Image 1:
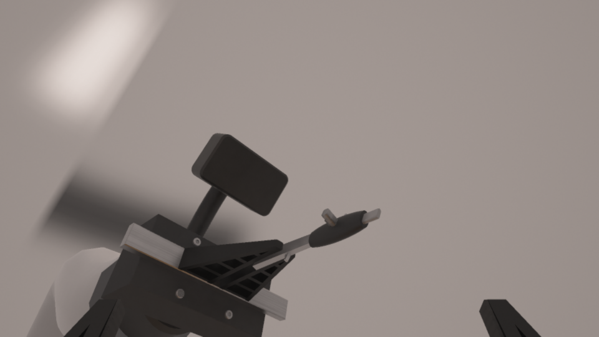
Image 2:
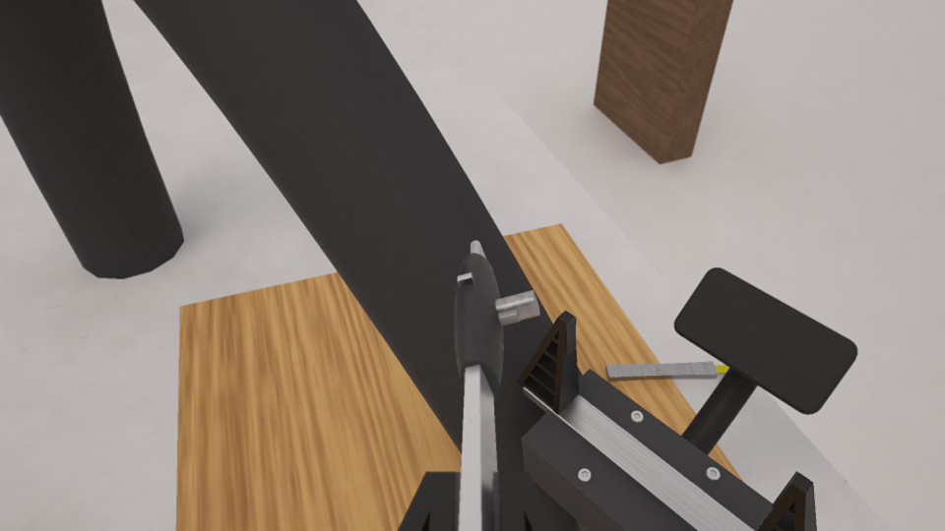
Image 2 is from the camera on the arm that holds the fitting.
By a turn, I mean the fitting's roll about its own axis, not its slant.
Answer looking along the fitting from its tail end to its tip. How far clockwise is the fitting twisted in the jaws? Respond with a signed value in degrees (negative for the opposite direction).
-18
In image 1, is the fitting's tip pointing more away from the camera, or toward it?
Toward
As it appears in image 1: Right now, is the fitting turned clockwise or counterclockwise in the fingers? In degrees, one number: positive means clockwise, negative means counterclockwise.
18
